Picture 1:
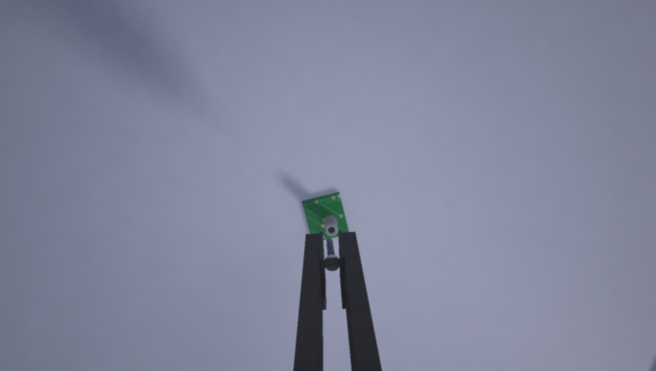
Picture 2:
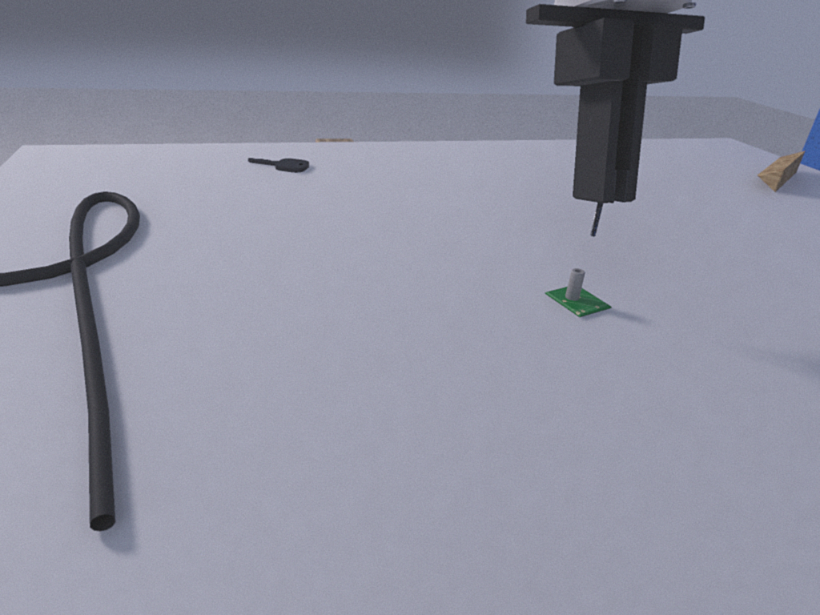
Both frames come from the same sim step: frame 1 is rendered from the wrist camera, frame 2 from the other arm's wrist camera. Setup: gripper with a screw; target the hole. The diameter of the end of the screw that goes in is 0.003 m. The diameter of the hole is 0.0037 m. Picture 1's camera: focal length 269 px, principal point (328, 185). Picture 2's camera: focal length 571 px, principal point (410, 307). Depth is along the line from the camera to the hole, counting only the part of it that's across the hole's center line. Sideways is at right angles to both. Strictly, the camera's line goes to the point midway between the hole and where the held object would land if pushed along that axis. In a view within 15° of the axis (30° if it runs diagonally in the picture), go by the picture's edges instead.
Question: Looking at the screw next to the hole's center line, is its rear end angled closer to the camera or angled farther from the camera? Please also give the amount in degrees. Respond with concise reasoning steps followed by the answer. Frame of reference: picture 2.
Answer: Tip at (592, 235)
10 mm back along its center line: (597, 216)
If it were straight, that would be at (597, 216)
The difference has a component of 0.2 px closer to the camera
At about 0.71 px/mm, that's 0.2 / 0.71 = 0.3 mm
Its rear end leans asin(0.3 / 10) = 2° that way, so its tip points farther from the camera
Answer: 2 degrees closer
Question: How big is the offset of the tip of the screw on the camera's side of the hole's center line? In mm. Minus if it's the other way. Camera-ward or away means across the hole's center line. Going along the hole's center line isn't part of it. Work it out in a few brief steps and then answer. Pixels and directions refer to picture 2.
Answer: Picture 2: tip at (592, 235), hole at (578, 271)
Picture 1: tip at (329, 241), hole at (331, 230)
Let g be the gap along the axis, d the offset away from picture 2's camera, and s the offset to the right in picture 2
s ≈ 2.6 mm
In picture 2 it looks 18.3 mm out along the axis: 0.91 g + 0.42 d = 18.3
In picture 1 it looks -1.4 mm across the axis (right is positive): -0.66 d - 0.75 s = -1.4
Solving: g = 20.5 mm, d = -0.8 mm
Answer: 0.8
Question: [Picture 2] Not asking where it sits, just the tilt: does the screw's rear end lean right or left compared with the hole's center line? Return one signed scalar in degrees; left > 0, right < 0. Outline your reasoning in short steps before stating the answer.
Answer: Tip at (592, 235)
10 mm back along its center line: (597, 216)
If it were straight, that would be at (597, 216)
The difference has a component of 0.1 px left
At about 2.15 px/mm, that's 0.1 / 2.15 = 0.0 mm
Its rear end leans asin(0.0 / 10) = 0° that way
Answer: 0
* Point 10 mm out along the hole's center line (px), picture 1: (332, 237)
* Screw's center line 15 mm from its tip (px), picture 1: (331, 255)
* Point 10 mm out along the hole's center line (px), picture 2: (582, 253)
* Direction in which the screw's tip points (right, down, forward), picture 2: [-0.05, 0.85, 0.53]
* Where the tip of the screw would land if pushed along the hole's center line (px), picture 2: (583, 272)
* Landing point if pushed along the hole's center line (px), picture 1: (328, 226)
